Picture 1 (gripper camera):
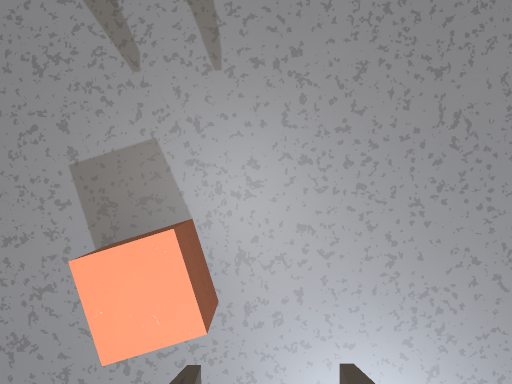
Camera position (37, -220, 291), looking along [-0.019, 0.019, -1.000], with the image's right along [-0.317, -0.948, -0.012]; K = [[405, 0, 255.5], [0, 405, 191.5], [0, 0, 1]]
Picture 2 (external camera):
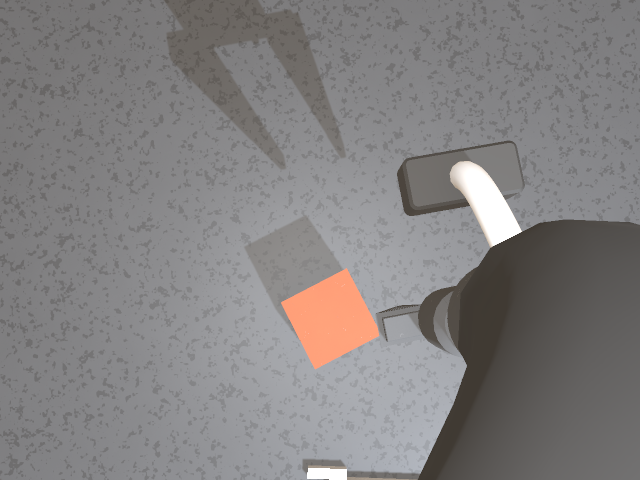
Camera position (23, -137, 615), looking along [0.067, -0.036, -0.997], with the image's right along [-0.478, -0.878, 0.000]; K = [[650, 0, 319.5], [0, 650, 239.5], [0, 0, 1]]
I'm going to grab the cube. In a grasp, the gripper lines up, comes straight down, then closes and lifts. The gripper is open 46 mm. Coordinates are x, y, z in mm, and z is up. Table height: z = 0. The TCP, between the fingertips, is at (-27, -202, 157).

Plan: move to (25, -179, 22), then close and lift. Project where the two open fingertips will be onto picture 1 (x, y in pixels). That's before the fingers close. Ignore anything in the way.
(172, 220) and (241, 219)

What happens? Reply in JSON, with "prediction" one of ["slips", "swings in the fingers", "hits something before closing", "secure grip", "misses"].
{"prediction": "hits something before closing"}

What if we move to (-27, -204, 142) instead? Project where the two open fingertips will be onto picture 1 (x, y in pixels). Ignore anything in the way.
(210, 361) and (334, 360)

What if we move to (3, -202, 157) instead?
(172, 298) and (311, 297)

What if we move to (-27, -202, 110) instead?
(216, 330) and (319, 329)
